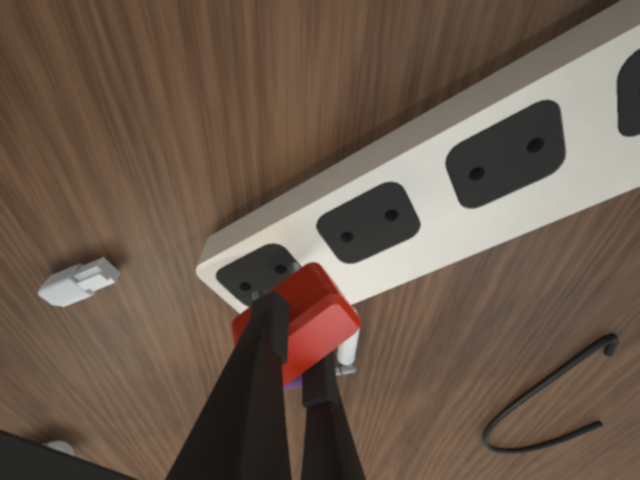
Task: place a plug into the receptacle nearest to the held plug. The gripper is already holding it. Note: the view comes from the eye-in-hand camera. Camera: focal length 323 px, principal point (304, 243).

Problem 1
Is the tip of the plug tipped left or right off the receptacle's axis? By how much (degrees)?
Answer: 15.0° left

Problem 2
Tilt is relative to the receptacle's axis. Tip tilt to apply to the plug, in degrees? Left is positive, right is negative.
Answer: -15.0°

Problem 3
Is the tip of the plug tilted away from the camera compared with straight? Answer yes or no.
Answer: yes

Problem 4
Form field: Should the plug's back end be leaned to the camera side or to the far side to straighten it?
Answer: The back end should be leaned 12.1° to the far side.
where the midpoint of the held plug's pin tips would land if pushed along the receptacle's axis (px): (275, 272)
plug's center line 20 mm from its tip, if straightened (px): (271, 317)
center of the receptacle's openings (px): (262, 278)
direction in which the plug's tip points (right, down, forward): [-0.30, -0.44, 0.85]

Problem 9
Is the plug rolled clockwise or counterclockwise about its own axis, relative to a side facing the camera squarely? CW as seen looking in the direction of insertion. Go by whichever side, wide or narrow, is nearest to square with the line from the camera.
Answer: counterclockwise

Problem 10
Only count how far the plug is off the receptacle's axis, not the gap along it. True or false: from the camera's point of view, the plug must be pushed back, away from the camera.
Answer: True

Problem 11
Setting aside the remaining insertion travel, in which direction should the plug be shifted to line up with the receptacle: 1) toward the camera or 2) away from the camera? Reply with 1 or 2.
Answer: 2
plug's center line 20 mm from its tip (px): (287, 309)
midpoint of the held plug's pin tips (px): (275, 279)
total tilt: 19.2°
